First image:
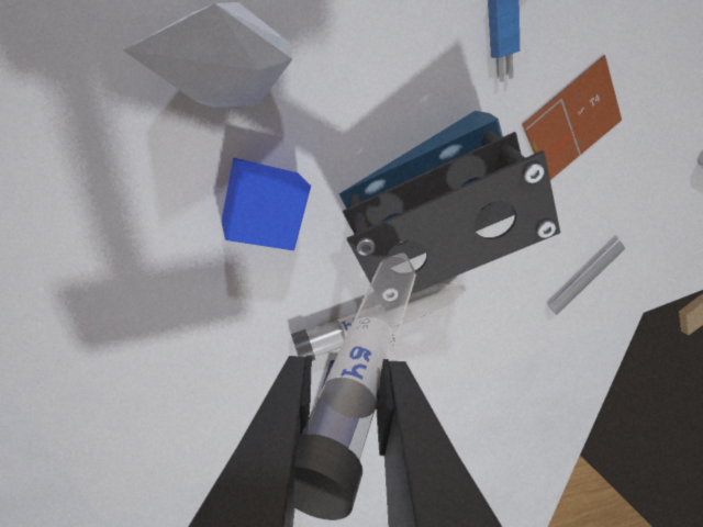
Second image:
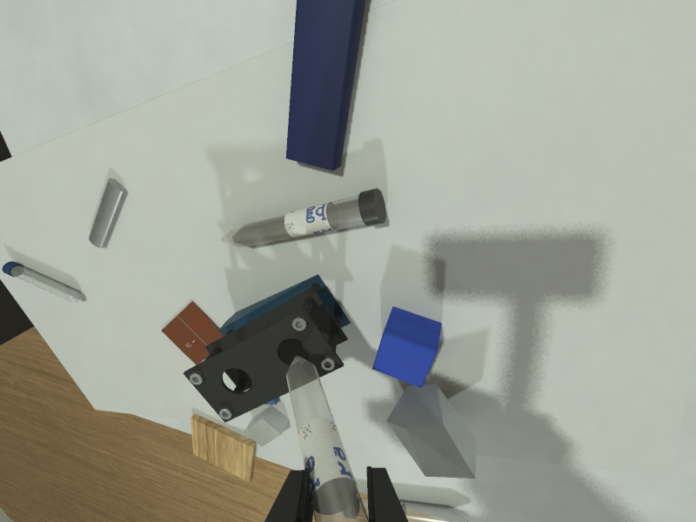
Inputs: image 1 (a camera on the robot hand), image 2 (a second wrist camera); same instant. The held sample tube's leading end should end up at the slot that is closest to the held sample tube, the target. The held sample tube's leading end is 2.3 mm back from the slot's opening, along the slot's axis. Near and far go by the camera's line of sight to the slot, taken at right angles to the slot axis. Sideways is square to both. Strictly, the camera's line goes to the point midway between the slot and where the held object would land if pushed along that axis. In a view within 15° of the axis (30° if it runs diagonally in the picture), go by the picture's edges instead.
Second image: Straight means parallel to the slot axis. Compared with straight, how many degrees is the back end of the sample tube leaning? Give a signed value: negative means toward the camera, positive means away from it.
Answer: -9°

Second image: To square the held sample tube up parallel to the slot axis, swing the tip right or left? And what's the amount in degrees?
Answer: right, 19°

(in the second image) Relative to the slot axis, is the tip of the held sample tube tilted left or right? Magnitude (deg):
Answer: left, 19°

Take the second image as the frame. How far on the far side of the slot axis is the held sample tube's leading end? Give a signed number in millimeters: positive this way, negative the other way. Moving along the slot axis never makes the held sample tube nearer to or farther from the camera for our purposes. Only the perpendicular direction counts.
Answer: 1

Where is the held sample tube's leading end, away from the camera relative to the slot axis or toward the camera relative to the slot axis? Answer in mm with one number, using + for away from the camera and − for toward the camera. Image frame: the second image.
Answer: 1

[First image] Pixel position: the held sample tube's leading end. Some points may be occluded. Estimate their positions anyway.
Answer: [402, 256]

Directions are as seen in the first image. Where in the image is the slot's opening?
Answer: [407, 258]

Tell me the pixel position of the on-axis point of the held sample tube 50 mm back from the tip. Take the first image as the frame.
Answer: [371, 339]

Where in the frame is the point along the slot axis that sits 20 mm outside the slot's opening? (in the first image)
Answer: [417, 288]

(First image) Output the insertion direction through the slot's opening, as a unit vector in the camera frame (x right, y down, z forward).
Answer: [-0.07, -0.55, 0.83]

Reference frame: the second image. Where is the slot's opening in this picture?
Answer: [293, 352]

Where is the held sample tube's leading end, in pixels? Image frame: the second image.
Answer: [297, 359]

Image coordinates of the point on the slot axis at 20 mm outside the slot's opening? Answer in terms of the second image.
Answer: [282, 378]

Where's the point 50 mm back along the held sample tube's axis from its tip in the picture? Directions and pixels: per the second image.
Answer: [319, 437]

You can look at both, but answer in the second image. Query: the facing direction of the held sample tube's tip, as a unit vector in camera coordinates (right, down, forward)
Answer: [-0.29, -0.29, 0.91]

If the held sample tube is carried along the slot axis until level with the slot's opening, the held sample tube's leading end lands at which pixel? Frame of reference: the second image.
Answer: [298, 356]

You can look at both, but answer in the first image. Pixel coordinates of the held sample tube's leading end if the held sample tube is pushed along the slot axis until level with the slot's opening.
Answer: [401, 253]

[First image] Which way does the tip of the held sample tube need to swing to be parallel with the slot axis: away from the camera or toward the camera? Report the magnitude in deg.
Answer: toward, 9°

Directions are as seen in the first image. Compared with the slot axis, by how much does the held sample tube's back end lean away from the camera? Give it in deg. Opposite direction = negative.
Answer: -9
